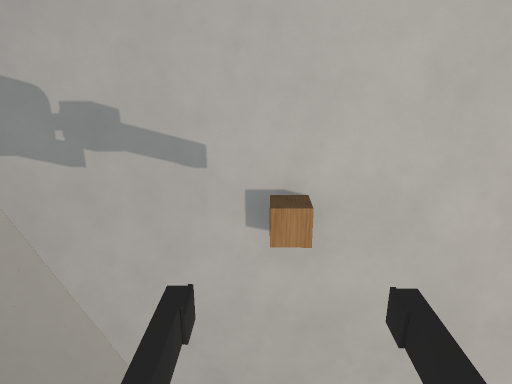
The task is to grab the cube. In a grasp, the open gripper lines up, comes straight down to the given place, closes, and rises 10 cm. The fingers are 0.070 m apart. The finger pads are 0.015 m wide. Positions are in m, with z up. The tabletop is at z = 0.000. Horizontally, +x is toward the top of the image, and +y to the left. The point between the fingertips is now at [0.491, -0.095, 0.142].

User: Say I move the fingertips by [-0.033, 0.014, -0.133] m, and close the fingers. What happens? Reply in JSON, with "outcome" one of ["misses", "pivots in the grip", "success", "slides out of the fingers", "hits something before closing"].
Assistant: {"outcome": "hits something before closing"}

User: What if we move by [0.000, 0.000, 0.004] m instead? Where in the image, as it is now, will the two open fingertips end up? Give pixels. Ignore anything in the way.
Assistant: [192, 307] and [390, 310]

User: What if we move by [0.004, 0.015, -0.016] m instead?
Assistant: [164, 268] and [337, 270]

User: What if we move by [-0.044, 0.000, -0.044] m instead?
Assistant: [215, 323] and [350, 325]

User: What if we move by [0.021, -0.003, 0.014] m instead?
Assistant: [193, 269] and [420, 271]

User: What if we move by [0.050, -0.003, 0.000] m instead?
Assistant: [196, 168] and [414, 169]

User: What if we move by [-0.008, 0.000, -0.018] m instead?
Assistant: [203, 292] and [370, 294]

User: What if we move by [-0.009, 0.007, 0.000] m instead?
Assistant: [177, 321] and [365, 324]
